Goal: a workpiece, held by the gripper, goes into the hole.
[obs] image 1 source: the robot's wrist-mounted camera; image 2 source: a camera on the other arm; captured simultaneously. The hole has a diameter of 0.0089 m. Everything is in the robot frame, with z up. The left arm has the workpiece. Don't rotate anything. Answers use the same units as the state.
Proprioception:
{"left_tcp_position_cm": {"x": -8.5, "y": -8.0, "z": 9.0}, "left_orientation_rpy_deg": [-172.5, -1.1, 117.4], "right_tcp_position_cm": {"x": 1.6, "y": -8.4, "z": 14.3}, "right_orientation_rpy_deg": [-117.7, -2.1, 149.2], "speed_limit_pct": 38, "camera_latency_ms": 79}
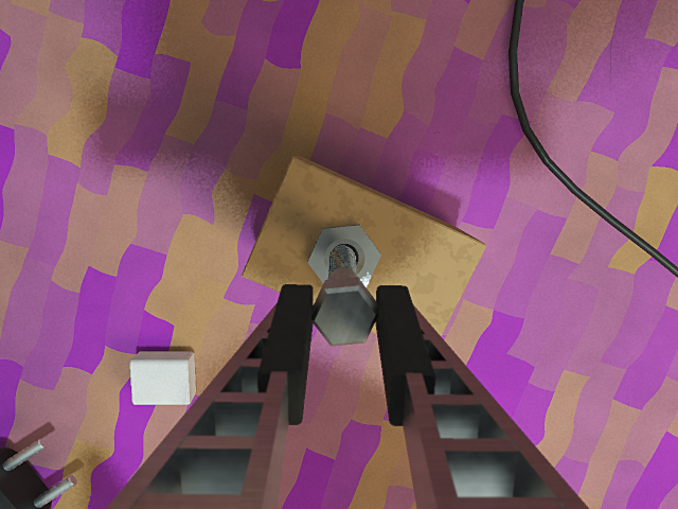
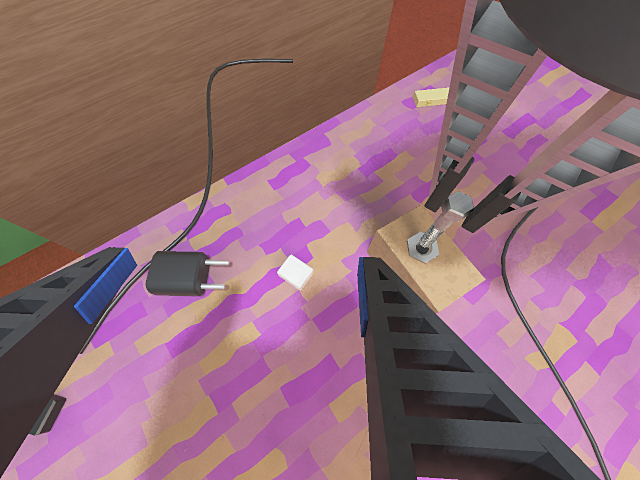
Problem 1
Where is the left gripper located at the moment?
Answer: {"x": -8.5, "y": -8.0, "z": 9.0}
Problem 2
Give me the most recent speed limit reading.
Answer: 38%
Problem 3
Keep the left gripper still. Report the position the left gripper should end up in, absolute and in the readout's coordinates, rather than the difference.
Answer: {"x": -8.5, "y": -8.0, "z": 9.0}
